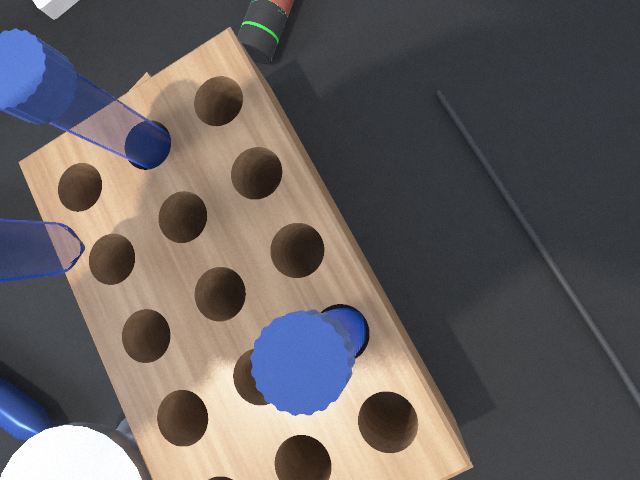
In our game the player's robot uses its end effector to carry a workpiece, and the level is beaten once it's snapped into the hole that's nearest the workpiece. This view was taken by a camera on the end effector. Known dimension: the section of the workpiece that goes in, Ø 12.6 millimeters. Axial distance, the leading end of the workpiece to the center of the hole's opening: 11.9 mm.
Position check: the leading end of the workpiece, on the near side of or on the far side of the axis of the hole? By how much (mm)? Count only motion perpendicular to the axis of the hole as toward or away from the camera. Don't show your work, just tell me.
2 mm to the far side

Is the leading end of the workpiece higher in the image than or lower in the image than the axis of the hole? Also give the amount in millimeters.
2 mm higher

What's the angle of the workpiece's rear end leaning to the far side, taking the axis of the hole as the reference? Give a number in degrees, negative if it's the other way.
-11

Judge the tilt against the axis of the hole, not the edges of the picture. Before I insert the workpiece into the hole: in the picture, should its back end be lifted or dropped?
Lifted

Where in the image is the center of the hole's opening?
(111, 259)

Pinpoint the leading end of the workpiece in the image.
(79, 247)

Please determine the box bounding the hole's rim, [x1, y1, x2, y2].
[88, 233, 135, 284]

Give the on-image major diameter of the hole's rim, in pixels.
52

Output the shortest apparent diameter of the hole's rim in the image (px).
46

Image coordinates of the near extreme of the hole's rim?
(134, 261)

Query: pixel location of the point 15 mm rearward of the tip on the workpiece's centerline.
(44, 248)

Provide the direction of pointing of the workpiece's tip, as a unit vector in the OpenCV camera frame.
[0.00, 0.00, 1.00]

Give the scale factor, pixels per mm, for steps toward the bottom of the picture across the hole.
3.5

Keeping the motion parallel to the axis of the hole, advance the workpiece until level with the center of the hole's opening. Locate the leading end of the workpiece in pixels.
(108, 251)

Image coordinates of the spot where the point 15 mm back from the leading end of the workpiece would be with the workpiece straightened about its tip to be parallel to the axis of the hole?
(33, 242)

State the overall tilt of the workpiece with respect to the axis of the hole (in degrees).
12
